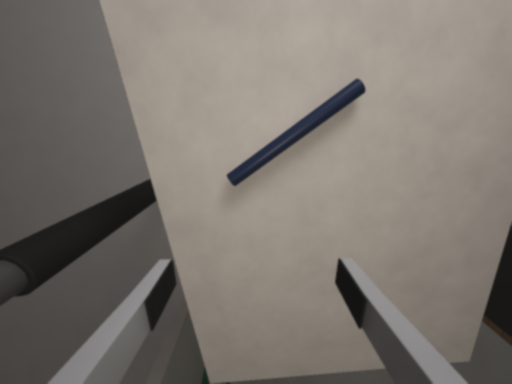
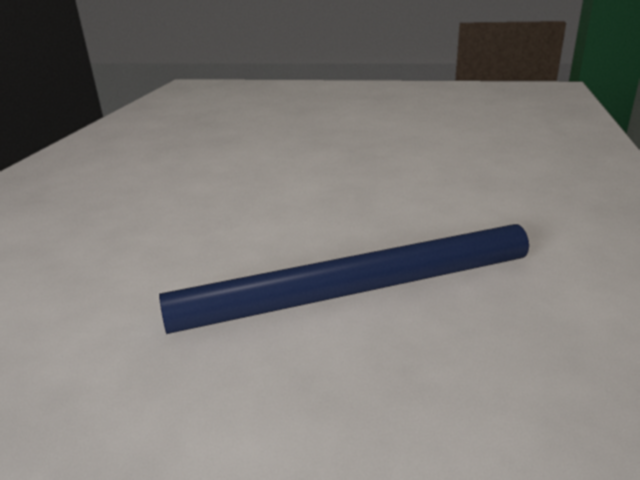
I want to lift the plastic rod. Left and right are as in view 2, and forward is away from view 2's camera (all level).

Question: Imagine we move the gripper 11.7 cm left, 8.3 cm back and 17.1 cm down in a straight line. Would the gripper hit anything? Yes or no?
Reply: No
